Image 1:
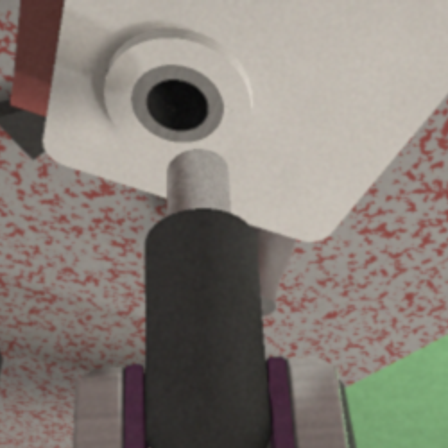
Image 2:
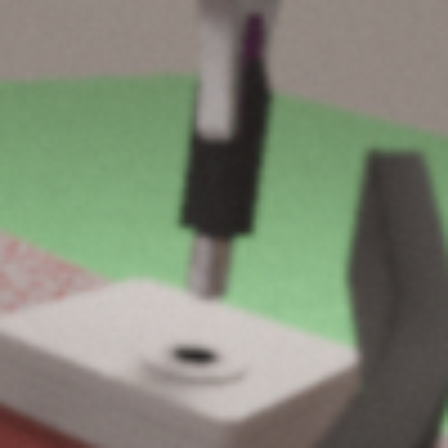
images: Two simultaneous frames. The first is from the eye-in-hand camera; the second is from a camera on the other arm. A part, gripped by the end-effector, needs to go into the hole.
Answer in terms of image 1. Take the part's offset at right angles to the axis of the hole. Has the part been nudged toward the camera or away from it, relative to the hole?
Toward it
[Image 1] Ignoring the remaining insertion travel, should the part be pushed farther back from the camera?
Yes.
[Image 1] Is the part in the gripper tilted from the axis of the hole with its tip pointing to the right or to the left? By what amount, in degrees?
left, 7°
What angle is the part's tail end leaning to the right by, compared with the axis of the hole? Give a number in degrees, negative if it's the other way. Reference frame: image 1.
7
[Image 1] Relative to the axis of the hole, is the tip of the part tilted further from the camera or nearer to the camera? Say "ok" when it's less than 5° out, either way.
ok
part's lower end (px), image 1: [197, 165]
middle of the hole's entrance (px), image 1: [177, 106]
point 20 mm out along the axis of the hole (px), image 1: [162, 216]
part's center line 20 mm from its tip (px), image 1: [202, 284]
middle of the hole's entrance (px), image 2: [195, 355]
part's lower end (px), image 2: [205, 298]
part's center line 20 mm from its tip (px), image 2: [219, 200]
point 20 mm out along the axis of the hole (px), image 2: [206, 261]
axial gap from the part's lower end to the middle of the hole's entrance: 11 mm
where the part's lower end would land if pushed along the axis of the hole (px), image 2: [199, 349]
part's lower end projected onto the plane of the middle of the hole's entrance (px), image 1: [204, 106]
